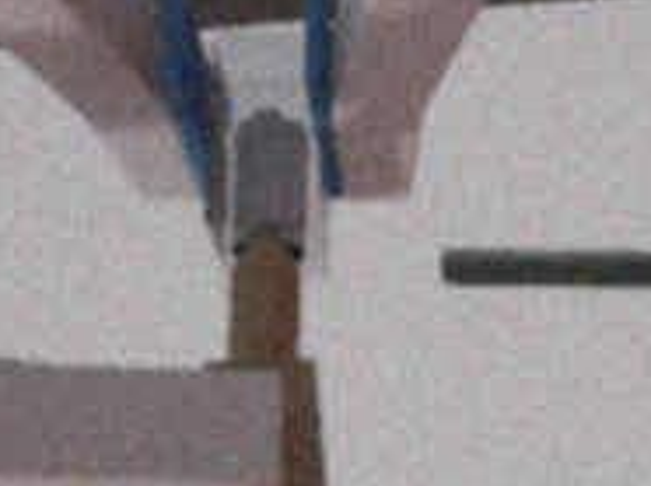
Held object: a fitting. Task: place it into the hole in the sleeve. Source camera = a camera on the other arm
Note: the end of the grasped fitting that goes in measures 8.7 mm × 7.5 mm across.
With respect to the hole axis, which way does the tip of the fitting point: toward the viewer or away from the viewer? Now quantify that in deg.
away, 4°

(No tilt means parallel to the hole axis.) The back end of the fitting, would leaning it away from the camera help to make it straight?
Yes

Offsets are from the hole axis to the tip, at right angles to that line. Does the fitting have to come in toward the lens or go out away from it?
out

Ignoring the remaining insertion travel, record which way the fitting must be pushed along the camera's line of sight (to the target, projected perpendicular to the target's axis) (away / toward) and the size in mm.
Away, 4 mm
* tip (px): [266, 247]
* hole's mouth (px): [268, 253]
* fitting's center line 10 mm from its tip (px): [264, 331]
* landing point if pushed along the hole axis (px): [266, 236]
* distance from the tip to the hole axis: 4 mm
